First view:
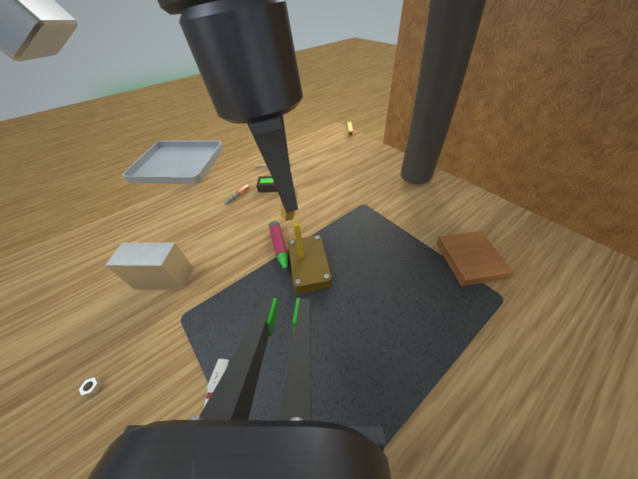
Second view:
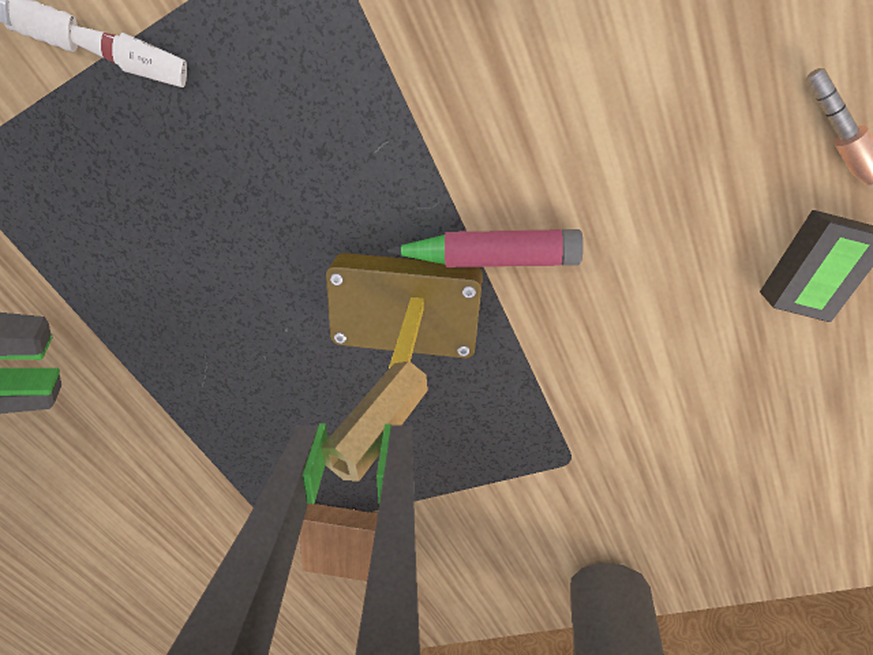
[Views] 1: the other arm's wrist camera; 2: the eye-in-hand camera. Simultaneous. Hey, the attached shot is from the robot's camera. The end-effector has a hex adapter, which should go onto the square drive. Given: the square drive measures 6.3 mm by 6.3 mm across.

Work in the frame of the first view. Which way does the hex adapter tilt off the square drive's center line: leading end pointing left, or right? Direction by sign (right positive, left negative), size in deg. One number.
-7.3

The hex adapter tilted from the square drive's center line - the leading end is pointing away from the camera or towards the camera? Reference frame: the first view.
away

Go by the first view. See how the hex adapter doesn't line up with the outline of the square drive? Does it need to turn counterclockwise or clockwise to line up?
clockwise

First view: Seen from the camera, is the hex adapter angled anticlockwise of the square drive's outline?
Yes

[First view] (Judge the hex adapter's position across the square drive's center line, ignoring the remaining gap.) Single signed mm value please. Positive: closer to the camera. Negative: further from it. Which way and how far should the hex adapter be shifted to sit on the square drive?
6.7

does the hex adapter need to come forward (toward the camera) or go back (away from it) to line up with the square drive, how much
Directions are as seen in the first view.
forward, 6.7 mm
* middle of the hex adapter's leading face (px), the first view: [288, 214]
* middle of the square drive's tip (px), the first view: [296, 224]
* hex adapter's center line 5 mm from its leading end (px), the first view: [288, 212]
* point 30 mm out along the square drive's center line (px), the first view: [292, 202]
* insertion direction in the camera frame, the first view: [0.04, 0.65, 0.76]
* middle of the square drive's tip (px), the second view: [397, 373]
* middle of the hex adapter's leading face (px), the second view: [411, 376]
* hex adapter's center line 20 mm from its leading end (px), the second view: [380, 414]
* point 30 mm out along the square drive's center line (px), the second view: [381, 429]
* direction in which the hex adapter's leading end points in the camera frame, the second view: [0.48, -0.55, 0.68]
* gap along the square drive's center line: 8.9 mm
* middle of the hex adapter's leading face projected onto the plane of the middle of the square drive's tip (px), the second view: [414, 361]
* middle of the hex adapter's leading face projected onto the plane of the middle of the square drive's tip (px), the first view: [289, 220]

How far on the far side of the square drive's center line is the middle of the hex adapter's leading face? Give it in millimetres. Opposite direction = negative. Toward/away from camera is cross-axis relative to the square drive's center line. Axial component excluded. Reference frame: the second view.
-7.7

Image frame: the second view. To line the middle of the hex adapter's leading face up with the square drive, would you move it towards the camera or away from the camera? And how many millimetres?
away, 7.7 mm
